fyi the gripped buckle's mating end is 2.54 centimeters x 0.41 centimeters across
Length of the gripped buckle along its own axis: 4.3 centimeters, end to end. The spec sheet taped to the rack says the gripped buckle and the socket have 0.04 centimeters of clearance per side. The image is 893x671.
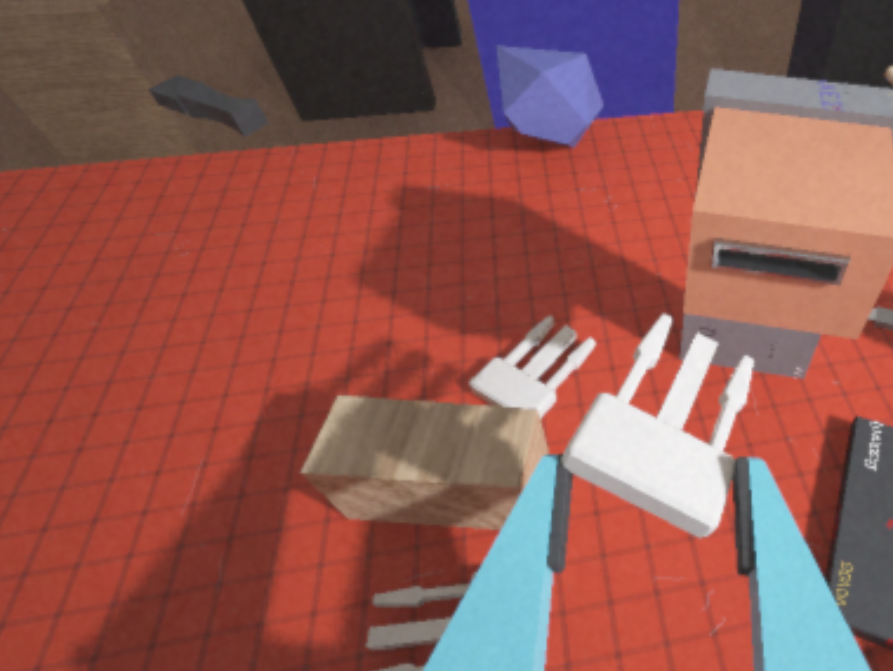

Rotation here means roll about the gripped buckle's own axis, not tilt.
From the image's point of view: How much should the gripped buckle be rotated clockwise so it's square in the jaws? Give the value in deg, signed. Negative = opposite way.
-18
